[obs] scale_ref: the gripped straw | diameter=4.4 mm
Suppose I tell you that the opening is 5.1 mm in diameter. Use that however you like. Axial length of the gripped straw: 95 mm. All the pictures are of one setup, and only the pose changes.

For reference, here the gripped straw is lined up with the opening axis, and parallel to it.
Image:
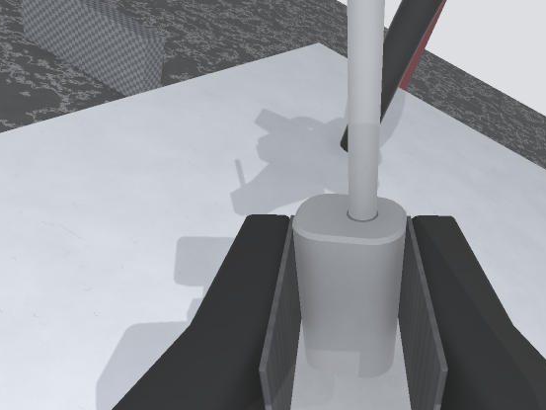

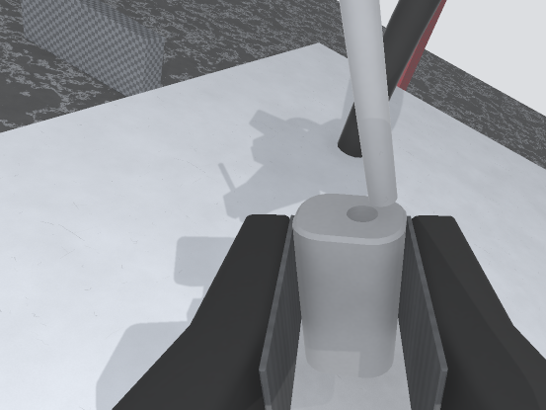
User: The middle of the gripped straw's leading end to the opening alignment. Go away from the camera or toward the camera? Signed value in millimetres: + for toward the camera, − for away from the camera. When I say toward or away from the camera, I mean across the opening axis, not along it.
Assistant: 0
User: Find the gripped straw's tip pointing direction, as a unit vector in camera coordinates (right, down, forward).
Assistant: [0.14, 0.66, 0.74]

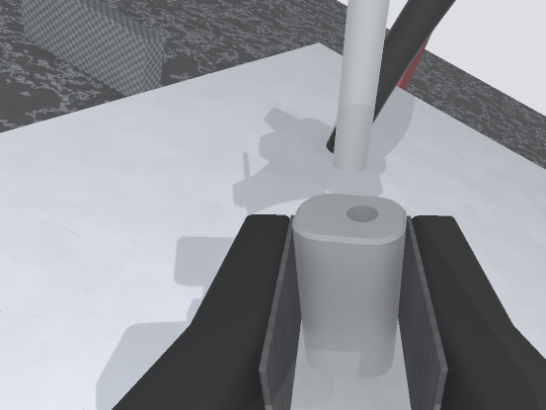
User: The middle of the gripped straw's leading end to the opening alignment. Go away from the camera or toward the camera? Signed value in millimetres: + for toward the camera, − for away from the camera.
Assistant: -7
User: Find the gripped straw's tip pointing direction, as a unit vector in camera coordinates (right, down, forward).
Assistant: [-0.12, 0.78, 0.62]

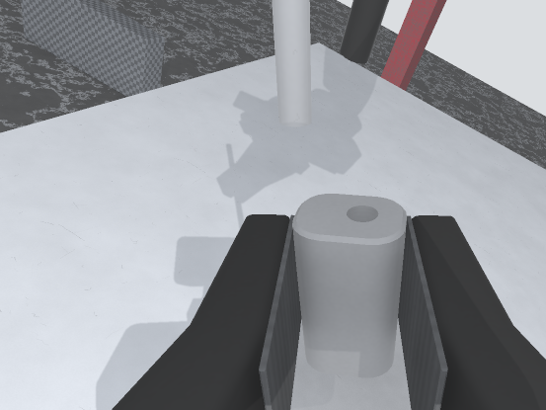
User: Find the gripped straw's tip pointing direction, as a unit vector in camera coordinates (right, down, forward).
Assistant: [-0.04, 0.79, 0.61]
